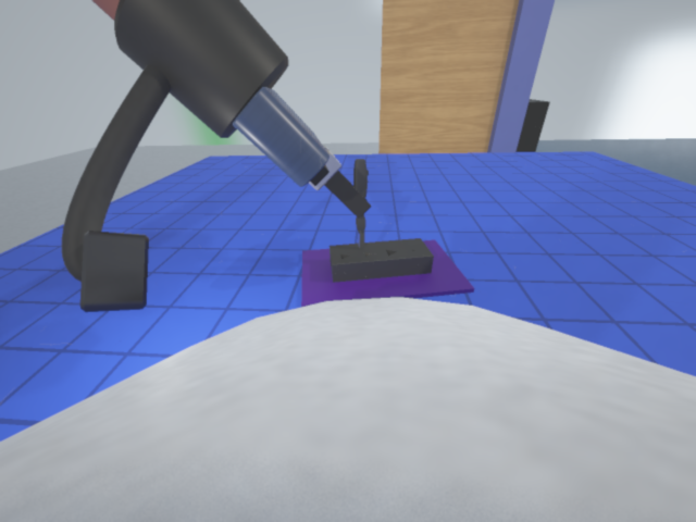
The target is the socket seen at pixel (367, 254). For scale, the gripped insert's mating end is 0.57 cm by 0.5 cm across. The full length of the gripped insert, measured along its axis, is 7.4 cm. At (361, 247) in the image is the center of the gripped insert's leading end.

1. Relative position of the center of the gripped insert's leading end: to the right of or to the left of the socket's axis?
left
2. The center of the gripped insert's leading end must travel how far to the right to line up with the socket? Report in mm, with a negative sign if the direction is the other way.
+5.5
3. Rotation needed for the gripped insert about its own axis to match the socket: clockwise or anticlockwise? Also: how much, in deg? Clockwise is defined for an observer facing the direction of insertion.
Can't tell exactly from this view: somewhere between 14.0° clockwise and 58.0° anticlockwise. I'd look again from closer, or from another side.
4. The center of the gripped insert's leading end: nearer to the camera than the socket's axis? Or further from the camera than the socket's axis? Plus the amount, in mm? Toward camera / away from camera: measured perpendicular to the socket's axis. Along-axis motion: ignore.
10.9 mm further
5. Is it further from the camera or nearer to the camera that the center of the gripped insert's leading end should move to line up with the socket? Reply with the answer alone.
nearer
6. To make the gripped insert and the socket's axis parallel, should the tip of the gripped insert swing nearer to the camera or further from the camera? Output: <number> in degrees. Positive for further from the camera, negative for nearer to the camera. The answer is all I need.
+1.8
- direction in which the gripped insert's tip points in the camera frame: [0.03, 0.87, 0.50]
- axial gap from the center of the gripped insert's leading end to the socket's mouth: 0.4 mm
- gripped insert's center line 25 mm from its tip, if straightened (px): (360, 221)
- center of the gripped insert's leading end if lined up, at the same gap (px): (367, 253)
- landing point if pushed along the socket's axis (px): (361, 248)
